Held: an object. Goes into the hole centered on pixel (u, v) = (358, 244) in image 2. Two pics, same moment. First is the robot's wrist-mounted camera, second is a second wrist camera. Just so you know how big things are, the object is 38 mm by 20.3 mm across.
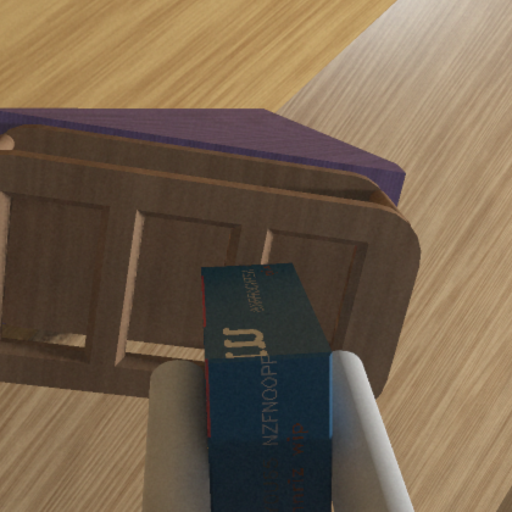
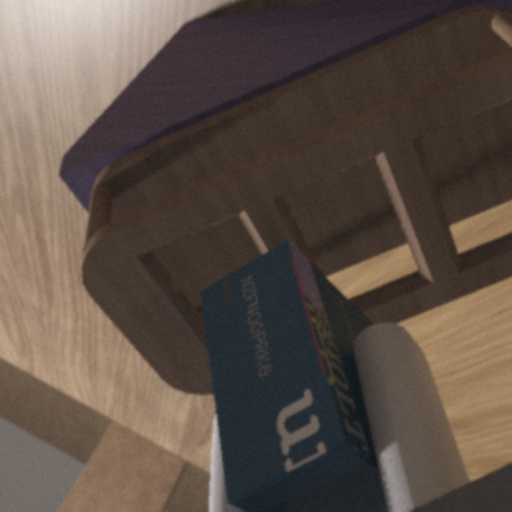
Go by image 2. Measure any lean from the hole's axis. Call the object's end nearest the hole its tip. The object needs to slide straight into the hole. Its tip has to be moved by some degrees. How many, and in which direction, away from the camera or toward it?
6.0 degrees, away from the camera.
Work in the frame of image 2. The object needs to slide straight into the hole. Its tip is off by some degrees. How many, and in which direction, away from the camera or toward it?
6.0 degrees, toward the camera.
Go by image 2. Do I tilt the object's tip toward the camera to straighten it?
No.
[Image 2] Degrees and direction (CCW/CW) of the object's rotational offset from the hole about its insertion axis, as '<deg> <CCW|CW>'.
11.0 CCW
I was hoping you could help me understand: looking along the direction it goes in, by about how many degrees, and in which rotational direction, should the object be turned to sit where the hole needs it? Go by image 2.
11.0° clockwise
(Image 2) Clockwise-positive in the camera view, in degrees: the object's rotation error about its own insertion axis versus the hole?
-11.0°
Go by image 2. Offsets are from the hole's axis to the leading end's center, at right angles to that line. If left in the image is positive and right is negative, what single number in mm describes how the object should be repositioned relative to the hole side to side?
-17.4 mm
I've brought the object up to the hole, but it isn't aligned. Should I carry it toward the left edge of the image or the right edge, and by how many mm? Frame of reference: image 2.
The right edge, 17.4 mm
